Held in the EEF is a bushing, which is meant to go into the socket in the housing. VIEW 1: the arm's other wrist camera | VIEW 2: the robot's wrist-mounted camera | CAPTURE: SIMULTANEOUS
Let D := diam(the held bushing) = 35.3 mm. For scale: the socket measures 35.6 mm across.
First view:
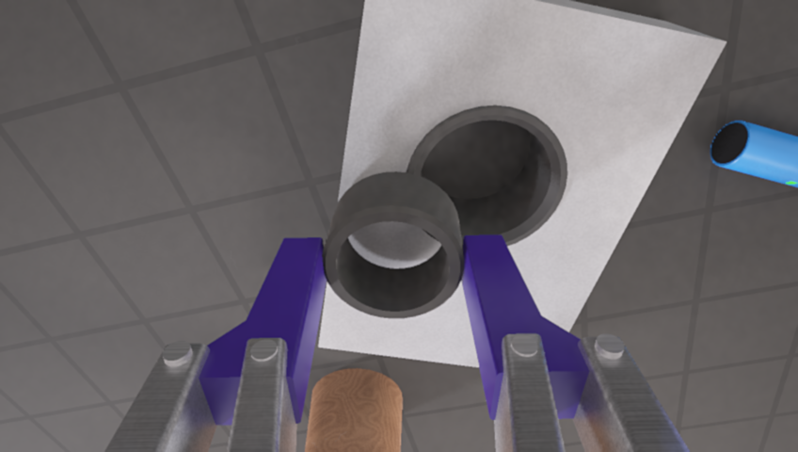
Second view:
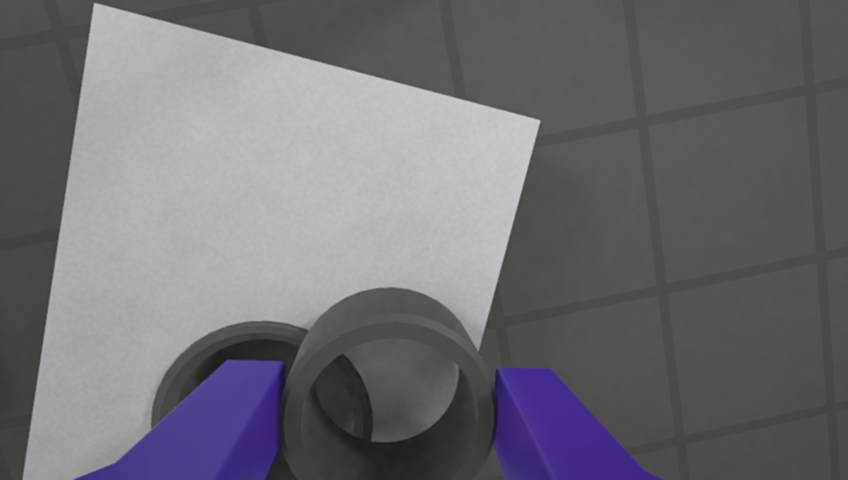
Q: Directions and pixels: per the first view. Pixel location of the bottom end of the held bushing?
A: (395, 228)
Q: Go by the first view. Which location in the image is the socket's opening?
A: (485, 186)
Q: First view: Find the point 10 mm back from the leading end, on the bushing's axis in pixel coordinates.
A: (394, 249)
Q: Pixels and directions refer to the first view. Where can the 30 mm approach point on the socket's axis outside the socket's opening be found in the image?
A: (509, 253)
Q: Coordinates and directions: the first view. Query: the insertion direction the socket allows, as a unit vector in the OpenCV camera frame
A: [0.00, -0.54, 0.84]
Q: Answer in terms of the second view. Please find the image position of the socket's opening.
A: (262, 428)
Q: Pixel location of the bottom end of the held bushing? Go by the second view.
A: (387, 375)
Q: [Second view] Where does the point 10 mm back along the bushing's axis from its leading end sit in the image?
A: (389, 399)
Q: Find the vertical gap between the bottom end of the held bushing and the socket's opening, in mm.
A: 1 mm
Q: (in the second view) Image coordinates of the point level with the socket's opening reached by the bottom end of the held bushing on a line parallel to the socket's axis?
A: (387, 372)
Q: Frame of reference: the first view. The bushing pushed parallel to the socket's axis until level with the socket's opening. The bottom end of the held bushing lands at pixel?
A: (395, 225)
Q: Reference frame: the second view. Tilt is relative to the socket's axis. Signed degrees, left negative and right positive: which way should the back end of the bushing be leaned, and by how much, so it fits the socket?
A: -2°
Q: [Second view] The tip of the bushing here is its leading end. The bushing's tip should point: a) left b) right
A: b
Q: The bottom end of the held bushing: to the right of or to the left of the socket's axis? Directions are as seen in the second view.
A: right
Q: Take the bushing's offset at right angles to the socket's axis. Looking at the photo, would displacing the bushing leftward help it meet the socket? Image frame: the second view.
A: Yes
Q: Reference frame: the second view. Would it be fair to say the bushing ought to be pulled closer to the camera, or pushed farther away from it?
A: pushed
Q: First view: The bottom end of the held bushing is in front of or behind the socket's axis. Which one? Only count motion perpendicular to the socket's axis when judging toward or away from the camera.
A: behind
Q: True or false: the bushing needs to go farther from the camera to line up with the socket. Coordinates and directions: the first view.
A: False
